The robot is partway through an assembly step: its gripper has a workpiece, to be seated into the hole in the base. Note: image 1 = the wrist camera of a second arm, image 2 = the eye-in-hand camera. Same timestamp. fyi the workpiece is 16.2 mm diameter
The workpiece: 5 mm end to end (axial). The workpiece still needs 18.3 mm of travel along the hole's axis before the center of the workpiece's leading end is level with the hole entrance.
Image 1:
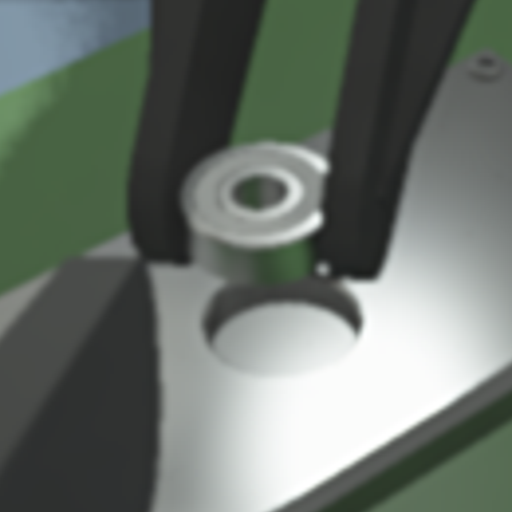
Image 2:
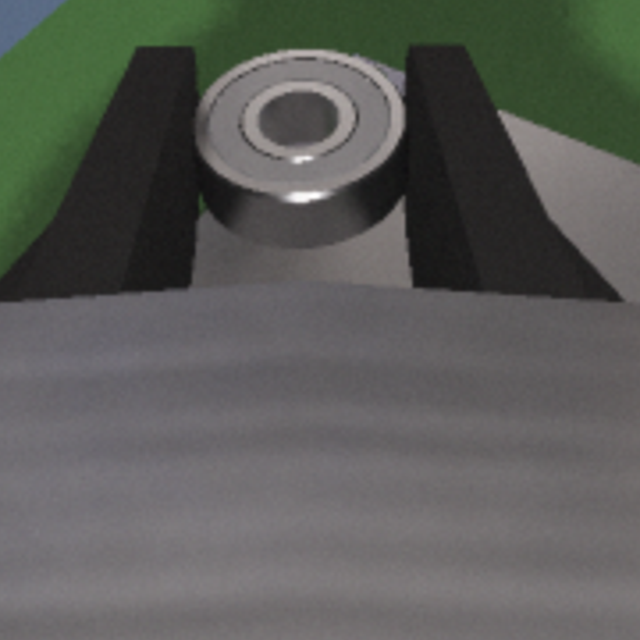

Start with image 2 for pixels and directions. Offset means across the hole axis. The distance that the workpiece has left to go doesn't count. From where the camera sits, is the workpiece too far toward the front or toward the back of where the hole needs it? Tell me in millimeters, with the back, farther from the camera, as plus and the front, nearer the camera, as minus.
+6.4 mm
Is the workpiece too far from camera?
Yes
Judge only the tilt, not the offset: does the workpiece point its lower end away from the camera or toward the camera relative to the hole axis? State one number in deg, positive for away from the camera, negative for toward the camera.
0
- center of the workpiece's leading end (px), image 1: (264, 233)
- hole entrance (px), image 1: (283, 320)
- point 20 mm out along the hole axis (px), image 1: (278, 180)
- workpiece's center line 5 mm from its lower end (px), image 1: (260, 195)
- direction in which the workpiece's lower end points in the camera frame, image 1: [0.02, 0.71, 0.70]
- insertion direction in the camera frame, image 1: [-0.03, 0.71, 0.71]
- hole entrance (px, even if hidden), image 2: (330, 382)
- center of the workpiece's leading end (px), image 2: (303, 170)
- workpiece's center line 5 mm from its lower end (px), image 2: (299, 122)
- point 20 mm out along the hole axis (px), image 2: (303, 216)
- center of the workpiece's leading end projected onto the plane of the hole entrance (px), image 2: (327, 321)
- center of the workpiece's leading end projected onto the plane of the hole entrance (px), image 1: (269, 360)
